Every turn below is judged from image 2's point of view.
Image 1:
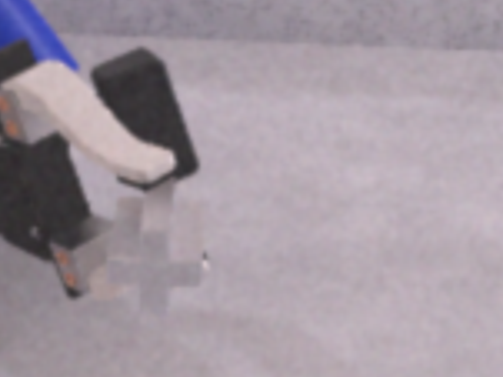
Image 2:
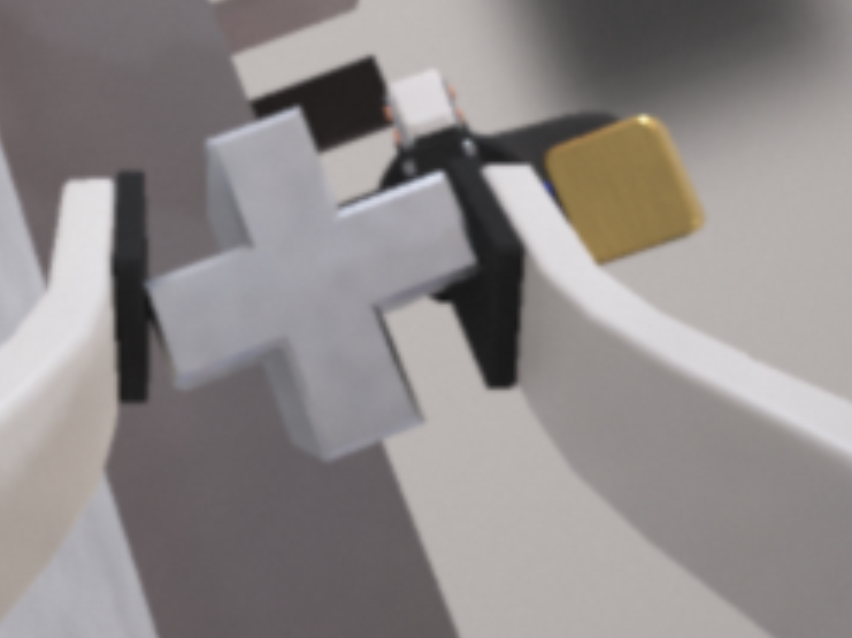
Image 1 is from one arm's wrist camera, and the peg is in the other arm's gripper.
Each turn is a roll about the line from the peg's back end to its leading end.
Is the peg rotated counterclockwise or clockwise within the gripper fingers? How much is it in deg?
counterclockwise, 18 degrees

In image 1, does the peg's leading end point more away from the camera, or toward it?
toward
